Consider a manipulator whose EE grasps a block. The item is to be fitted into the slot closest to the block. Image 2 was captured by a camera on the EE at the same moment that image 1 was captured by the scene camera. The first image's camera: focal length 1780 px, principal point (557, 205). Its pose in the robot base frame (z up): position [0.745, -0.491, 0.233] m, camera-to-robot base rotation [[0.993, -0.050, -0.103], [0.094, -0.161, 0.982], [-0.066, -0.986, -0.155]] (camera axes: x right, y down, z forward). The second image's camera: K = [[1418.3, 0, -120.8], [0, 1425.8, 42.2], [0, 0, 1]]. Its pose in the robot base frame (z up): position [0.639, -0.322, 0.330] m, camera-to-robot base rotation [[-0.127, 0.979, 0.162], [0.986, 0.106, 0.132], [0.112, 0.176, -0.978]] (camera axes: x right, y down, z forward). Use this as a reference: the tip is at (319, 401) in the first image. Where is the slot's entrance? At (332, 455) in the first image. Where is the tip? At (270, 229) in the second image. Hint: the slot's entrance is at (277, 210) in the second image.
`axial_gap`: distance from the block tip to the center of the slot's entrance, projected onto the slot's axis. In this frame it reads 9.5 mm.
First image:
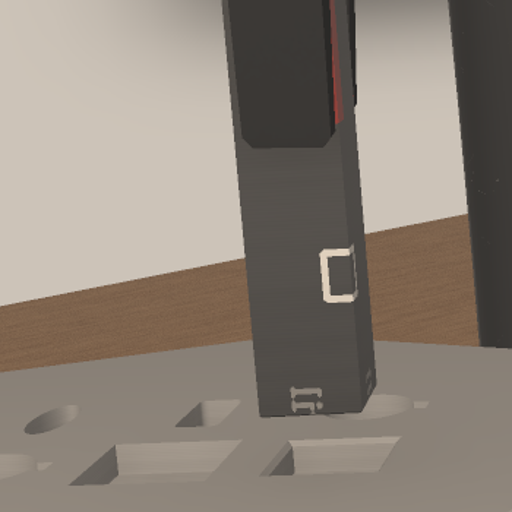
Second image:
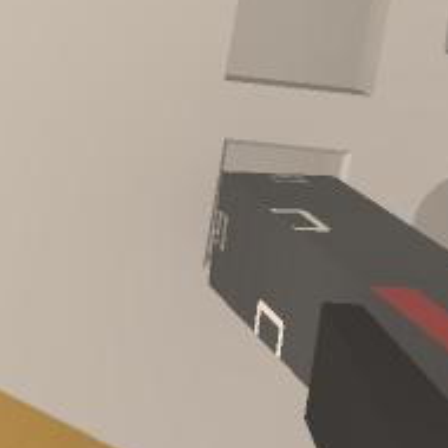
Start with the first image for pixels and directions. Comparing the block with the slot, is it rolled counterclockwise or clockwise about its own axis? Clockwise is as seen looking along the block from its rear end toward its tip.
Counterclockwise
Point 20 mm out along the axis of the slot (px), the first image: (320, 322)
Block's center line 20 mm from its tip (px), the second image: (339, 286)
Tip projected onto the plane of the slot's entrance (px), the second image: (242, 207)
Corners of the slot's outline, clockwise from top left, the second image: (229, 144), (345, 156), (324, 273), (209, 263)
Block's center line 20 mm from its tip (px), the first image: (308, 264)
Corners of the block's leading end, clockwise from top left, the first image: (279, 390), (376, 386), (362, 413), (259, 418)
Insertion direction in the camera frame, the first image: [0.07, 0.99, 0.16]
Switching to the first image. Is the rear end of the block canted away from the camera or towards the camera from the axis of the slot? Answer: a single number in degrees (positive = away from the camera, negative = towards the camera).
-0.3
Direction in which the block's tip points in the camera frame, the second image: [-0.11, -0.18, 0.98]
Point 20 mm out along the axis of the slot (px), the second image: (343, 260)
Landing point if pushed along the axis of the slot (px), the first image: (325, 465)
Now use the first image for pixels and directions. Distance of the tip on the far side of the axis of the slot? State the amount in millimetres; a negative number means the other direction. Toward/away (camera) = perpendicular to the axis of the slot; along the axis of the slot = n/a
-5
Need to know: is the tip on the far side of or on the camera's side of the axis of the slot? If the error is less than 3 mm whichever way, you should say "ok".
Camera's side
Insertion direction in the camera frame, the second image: [-0.11, -0.18, 0.98]
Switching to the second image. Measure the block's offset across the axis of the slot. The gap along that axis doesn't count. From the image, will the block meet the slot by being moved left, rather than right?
No
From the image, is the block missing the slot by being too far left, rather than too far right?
Yes
